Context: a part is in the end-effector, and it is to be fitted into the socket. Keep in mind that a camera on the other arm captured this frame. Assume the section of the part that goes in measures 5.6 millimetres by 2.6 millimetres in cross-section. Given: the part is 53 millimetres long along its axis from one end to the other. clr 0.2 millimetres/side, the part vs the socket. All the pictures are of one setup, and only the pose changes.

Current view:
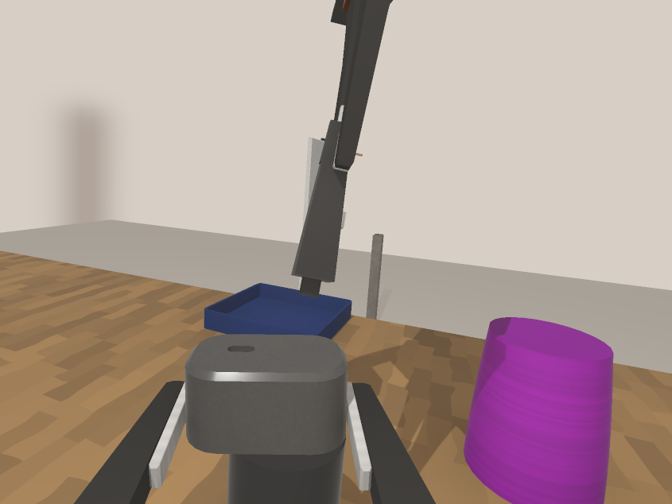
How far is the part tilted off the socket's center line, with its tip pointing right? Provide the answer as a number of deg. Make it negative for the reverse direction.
-11
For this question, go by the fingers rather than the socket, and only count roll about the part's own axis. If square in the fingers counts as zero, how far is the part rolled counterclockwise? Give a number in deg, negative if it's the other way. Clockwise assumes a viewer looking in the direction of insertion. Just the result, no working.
0

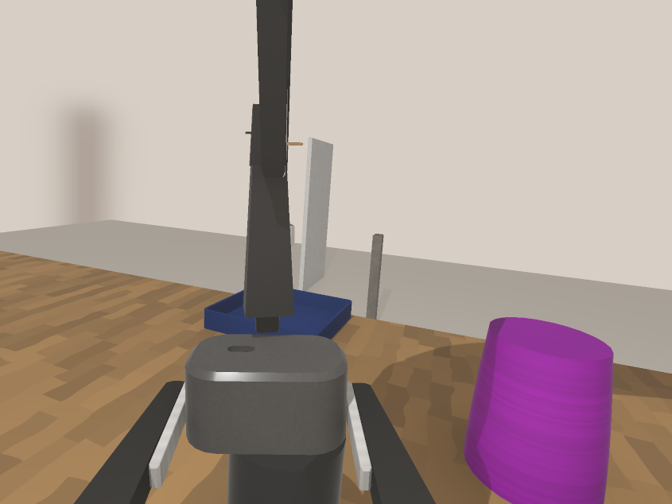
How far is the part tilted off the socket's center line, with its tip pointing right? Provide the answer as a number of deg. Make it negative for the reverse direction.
0
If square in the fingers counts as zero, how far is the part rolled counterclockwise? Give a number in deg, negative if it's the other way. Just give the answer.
11

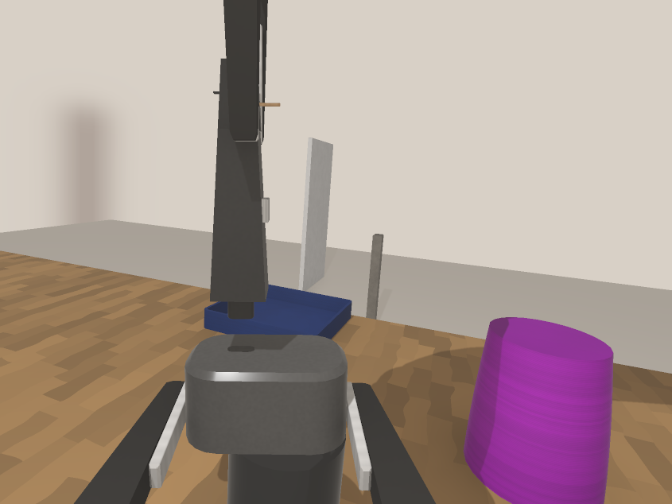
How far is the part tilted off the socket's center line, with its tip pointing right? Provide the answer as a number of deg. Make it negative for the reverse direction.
0
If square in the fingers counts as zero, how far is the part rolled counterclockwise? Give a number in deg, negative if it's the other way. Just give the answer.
0

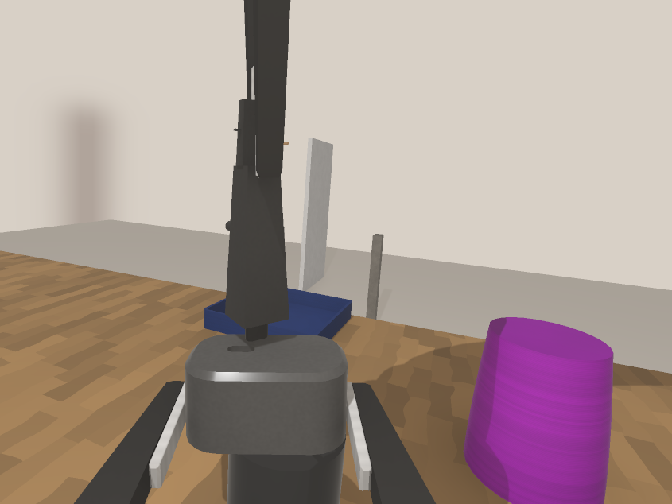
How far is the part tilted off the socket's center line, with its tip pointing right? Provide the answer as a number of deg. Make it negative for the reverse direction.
0
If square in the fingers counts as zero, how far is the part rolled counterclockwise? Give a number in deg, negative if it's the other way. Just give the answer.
21
